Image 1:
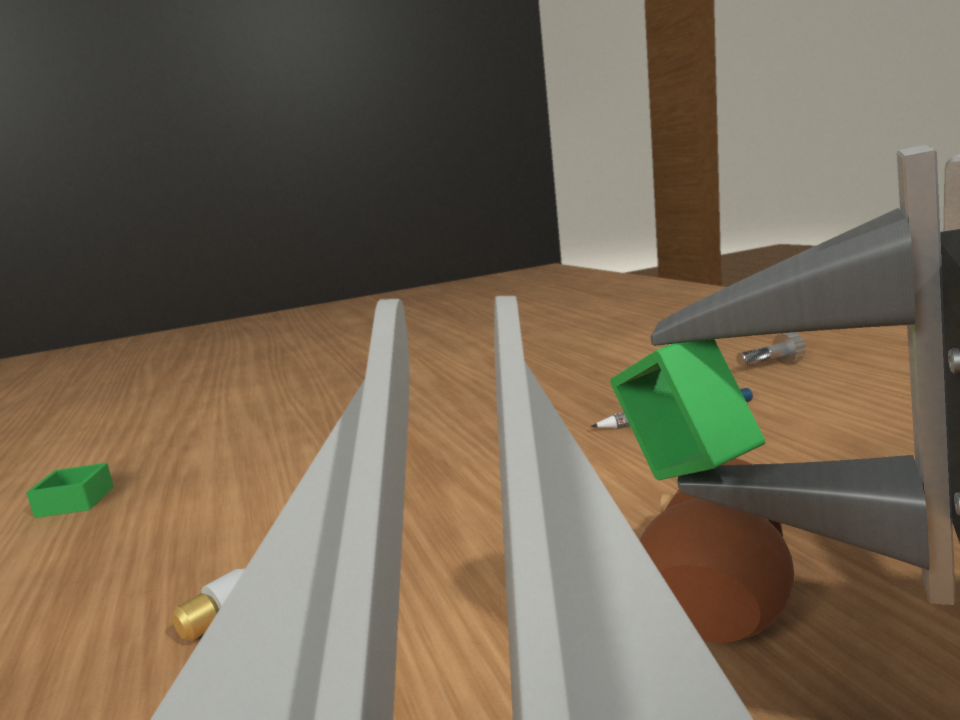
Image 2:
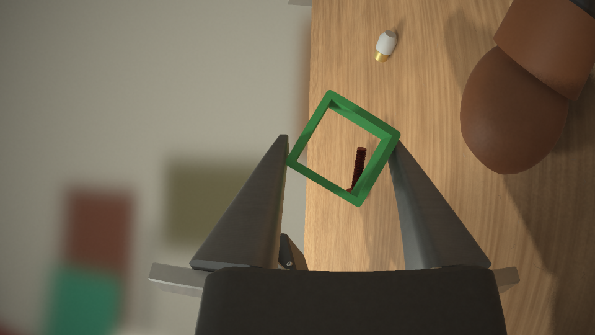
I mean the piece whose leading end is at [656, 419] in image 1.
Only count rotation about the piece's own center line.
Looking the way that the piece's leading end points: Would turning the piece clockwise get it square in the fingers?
no
